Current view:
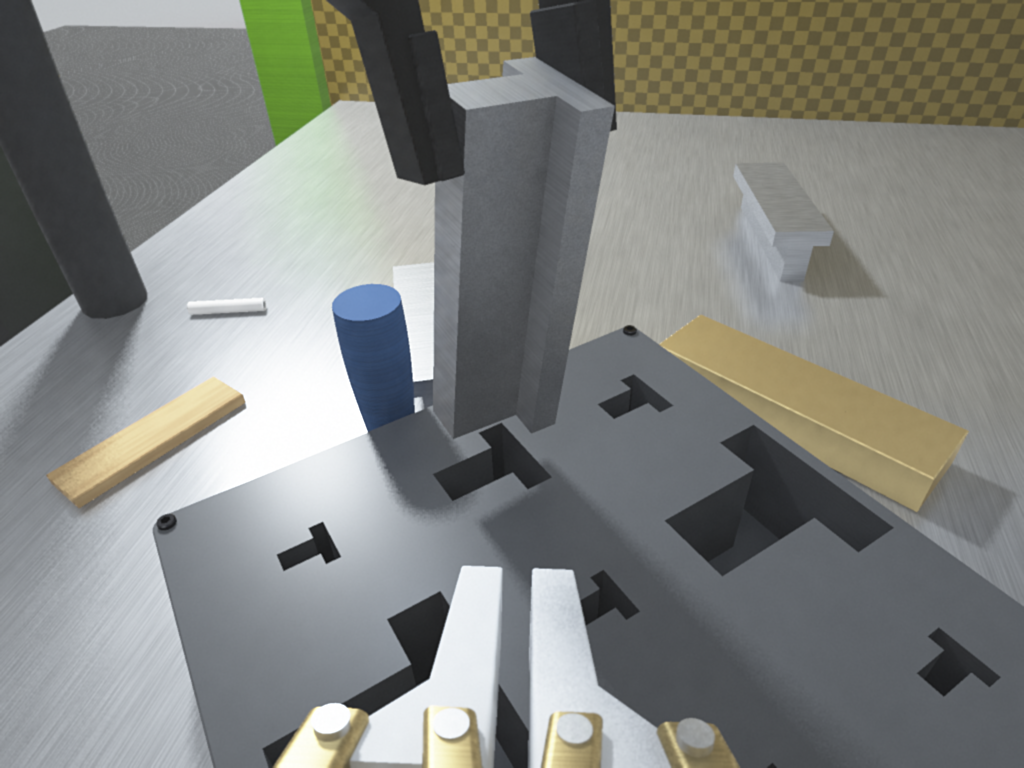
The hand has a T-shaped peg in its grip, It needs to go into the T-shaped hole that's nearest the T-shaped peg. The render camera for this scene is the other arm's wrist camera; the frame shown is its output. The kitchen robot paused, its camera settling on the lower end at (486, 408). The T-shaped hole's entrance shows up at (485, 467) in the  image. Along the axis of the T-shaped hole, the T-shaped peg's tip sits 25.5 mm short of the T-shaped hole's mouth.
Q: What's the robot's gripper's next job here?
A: Swing the T-shaped peg's upper end 6 deg left and 5 deg away from the camera, pivoting on its lower end. Move the T-shaped peg 2.4 mm left and 5.6 mm towards the camera. Then push it straight in.
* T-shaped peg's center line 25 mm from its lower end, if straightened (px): (482, 354)
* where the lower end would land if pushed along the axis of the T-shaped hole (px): (490, 456)
